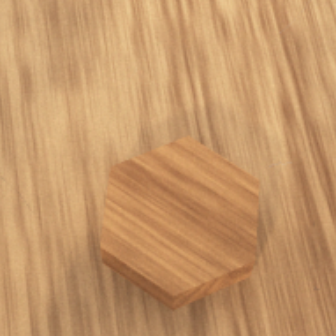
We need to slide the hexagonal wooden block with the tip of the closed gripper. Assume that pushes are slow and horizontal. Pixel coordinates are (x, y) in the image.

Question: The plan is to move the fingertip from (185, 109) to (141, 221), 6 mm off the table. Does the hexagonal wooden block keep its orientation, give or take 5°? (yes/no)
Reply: no

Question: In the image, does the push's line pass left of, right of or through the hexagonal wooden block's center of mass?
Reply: Left of it
